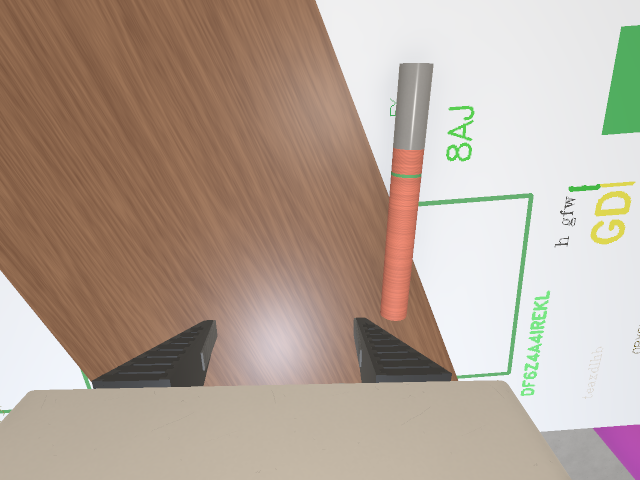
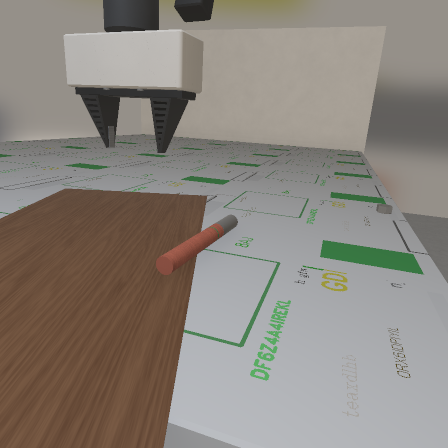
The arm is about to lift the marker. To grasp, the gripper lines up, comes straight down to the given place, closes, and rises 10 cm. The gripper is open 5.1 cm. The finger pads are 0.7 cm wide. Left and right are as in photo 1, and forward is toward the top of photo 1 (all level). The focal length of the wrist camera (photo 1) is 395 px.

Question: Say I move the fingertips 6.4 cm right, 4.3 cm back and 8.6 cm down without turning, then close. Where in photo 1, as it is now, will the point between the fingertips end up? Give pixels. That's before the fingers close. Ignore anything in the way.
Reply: [398, 306]

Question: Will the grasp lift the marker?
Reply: Yes

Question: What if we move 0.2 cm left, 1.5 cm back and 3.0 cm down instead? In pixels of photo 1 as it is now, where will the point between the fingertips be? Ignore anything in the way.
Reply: [286, 317]

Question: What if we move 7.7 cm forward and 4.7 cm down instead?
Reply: [285, 104]

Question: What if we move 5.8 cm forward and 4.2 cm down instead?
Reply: [286, 153]

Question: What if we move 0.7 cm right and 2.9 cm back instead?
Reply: [304, 387]

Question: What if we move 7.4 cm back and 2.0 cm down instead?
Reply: [292, 433]

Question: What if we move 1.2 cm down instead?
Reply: [287, 310]

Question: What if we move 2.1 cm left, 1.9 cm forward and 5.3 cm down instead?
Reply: [247, 231]

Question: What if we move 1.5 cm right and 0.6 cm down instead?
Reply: [325, 317]
